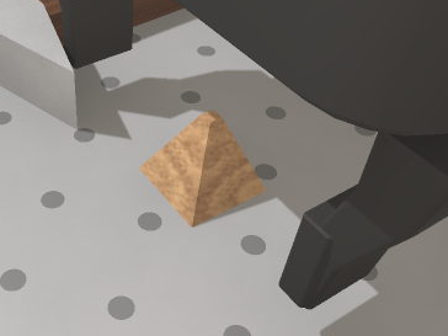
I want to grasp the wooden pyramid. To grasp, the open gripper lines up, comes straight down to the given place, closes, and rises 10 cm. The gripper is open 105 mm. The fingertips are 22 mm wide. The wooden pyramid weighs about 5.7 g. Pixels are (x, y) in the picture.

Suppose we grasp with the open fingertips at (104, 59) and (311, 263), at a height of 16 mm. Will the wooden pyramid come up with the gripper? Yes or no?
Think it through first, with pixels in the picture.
Way in: clear.
The fingers overlap it by 11 mm from their tips.
Width at the pads: 14 mm
Once gripped, the pads press on it about 25° from head-on.
Weight: about 5.7 g
Center of mass: (204, 162), 1 mm horizontally from the middle of where it's gripped
The pads can hold that.
Answer: Yes
